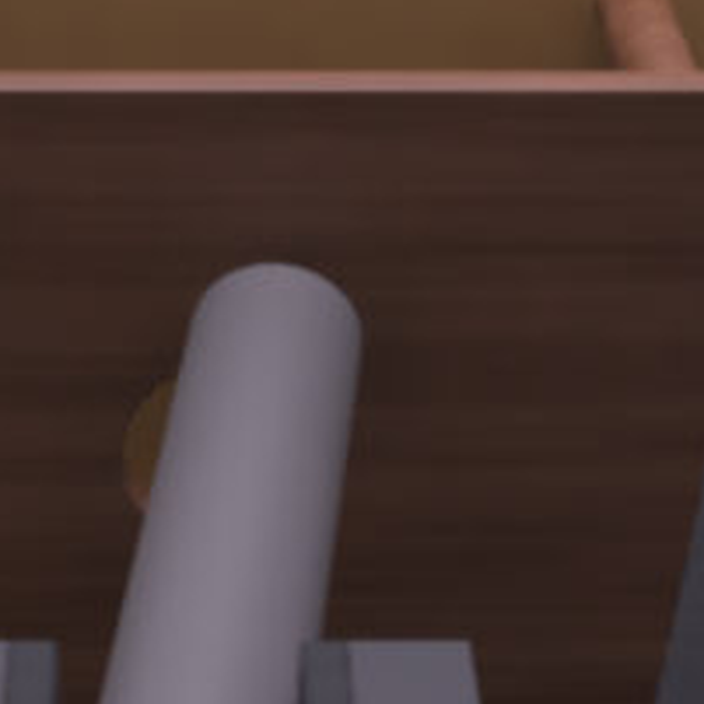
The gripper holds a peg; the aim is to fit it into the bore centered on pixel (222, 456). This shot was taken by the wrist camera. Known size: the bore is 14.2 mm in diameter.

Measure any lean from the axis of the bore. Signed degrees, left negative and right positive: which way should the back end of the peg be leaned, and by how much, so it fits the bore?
+8°
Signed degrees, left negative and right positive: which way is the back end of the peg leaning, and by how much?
-8°
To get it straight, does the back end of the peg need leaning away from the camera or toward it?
Toward the camera
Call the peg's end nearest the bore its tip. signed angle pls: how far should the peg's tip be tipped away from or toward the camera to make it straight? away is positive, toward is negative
+3°
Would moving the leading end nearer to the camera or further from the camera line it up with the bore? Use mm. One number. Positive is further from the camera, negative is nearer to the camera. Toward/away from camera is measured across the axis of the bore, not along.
10.5
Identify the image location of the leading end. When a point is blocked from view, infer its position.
[278, 330]
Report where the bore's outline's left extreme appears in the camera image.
[123, 461]
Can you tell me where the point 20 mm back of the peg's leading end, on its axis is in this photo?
[241, 520]
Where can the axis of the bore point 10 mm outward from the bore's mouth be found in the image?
[224, 542]
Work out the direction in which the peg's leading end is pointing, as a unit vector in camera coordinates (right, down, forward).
[0.14, -0.74, 0.66]
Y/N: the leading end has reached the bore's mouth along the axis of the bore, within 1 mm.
yes
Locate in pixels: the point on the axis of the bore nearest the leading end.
[222, 463]
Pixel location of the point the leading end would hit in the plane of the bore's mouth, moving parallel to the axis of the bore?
[277, 323]
